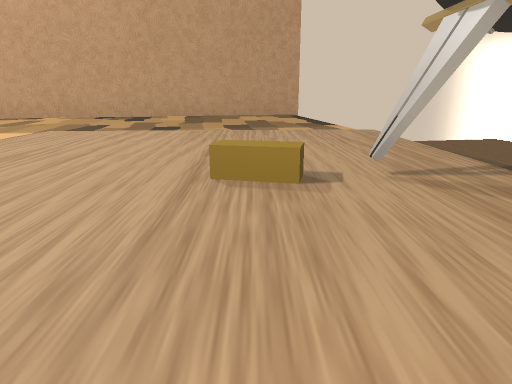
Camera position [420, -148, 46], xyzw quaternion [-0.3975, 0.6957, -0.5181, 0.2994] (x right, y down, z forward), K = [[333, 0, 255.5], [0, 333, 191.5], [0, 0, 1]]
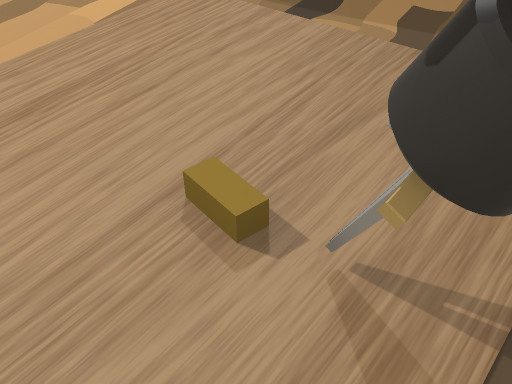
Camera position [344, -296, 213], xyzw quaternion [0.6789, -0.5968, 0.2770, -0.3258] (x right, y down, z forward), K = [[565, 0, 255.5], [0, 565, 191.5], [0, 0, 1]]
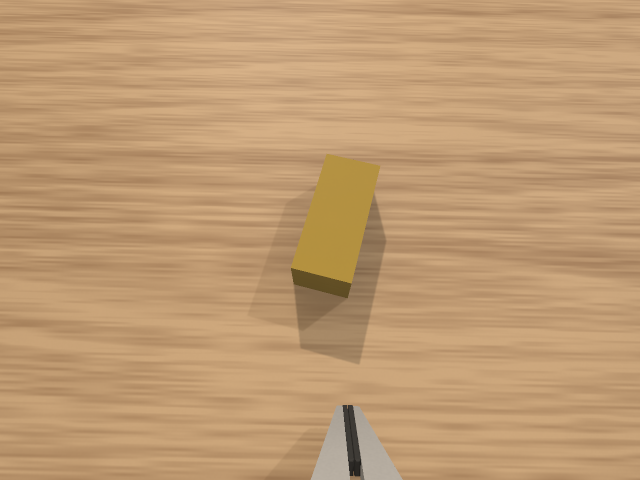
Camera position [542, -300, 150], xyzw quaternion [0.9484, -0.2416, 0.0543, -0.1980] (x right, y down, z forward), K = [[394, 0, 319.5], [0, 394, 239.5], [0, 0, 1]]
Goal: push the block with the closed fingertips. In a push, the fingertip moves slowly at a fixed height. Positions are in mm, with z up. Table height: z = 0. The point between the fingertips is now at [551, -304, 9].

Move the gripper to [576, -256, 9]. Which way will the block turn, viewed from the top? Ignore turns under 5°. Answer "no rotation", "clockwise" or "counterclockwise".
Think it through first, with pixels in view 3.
The push goes from [347, 411] to [339, 257].
In view 3, it goes mostly up.
The center of mass is at [337, 225].
The push's line passes through the center of mass.
Pushing up, through the center of mass, slides it with almost no turn.
Answer: no rotation

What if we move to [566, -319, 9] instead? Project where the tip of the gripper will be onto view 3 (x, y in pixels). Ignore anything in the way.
[410, 429]
